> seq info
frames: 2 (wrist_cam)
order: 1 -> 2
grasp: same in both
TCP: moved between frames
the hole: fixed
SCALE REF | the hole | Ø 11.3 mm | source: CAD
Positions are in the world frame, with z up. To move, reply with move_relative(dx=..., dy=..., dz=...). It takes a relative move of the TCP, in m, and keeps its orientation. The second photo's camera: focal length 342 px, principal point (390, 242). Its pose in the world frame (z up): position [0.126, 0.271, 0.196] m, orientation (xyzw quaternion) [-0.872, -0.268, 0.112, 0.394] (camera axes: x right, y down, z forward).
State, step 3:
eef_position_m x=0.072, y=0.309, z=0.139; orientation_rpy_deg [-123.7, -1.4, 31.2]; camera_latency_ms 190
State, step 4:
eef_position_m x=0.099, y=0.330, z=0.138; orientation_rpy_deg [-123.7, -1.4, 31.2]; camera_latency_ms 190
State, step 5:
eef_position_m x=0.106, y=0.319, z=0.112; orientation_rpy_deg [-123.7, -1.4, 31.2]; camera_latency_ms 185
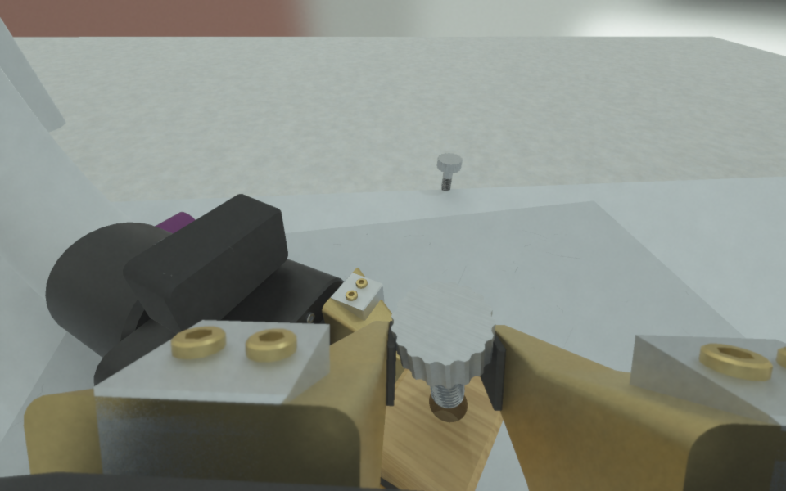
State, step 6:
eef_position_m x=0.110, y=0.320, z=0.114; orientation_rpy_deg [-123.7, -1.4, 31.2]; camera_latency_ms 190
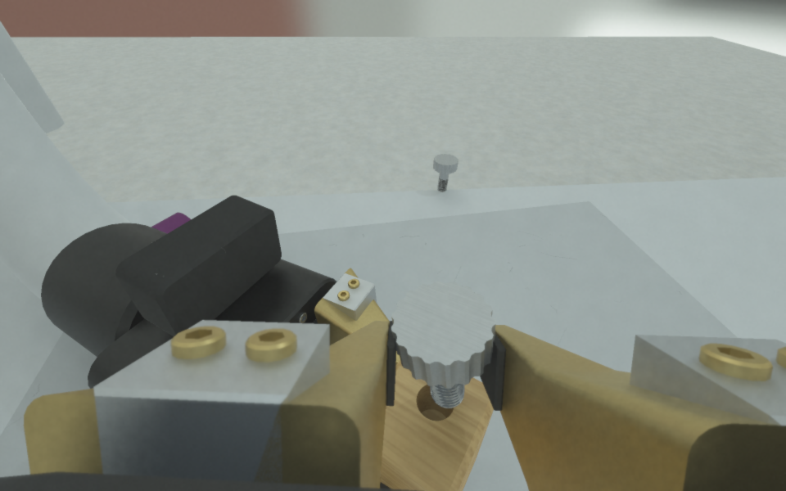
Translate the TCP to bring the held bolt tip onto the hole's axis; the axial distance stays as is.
move_relative(dx=-0.002, dy=-0.003, dz=0.000)
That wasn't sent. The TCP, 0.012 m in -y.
move_relative(dx=0.000, dy=-0.012, dz=0.000)
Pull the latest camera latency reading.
190 ms
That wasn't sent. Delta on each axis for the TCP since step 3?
x=0.038, y=0.011, z=-0.025
